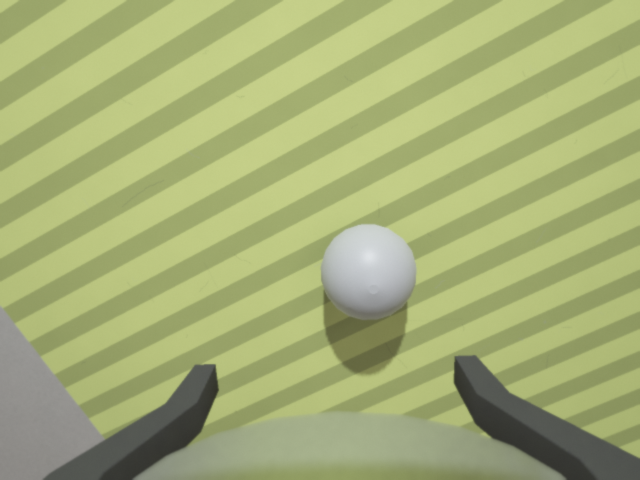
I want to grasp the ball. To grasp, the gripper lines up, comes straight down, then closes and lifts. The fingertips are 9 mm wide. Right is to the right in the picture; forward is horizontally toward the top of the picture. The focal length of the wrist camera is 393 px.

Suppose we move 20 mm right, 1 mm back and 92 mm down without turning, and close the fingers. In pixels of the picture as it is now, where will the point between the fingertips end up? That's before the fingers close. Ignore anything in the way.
[369, 274]

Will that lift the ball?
Yes

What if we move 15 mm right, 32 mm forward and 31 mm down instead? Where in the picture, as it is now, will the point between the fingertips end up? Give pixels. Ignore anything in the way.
[377, 244]

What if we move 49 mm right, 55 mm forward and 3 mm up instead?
[527, 193]

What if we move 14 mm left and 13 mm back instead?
[289, 409]

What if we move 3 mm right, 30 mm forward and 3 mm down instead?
[347, 275]

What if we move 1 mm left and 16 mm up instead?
[331, 408]

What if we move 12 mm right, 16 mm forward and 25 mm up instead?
[389, 376]

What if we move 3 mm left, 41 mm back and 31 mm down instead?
[325, 419]
